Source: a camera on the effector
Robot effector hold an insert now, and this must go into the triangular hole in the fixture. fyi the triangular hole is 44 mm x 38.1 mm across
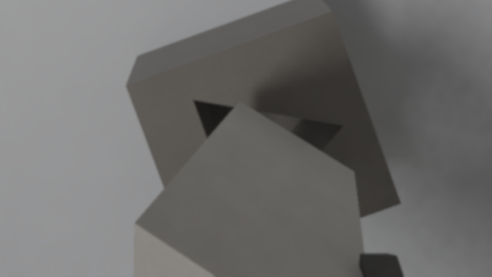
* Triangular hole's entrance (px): (260,155)
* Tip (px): (277,168)
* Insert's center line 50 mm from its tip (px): (261,218)
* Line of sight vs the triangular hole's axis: 19.2°
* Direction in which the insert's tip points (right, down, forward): [0.14, 0.09, 0.99]
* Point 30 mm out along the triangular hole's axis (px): (268,195)
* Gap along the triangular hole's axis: 13 mm
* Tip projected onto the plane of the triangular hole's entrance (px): (273,153)

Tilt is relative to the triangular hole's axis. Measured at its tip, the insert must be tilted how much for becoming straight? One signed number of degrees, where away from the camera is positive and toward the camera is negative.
-9.7°

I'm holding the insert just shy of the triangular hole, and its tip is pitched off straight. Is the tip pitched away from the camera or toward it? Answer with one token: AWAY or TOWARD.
AWAY

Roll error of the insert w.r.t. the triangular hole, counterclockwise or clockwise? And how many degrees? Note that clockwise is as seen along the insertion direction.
Clockwise, 19.8°

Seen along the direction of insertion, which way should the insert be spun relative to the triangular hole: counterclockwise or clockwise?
It should be spun counterclockwise.
